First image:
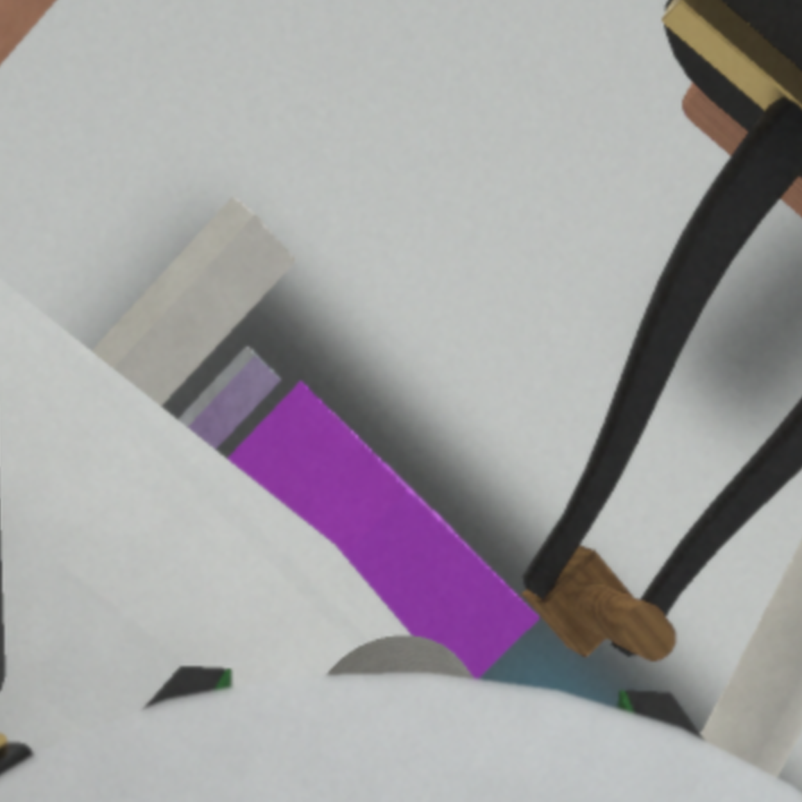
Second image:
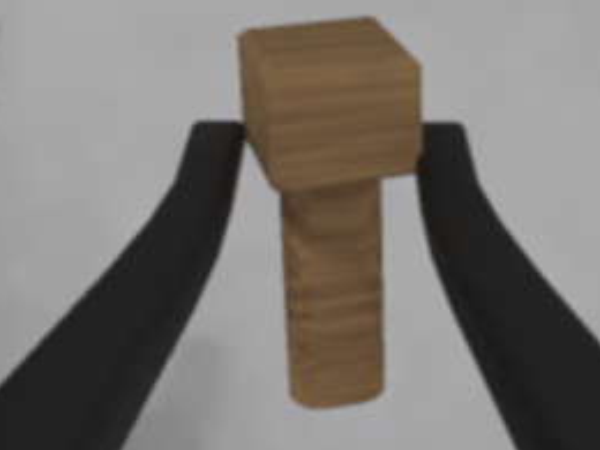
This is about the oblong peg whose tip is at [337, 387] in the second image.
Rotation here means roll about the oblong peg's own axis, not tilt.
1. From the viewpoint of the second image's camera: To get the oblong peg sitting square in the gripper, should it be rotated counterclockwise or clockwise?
Clockwise
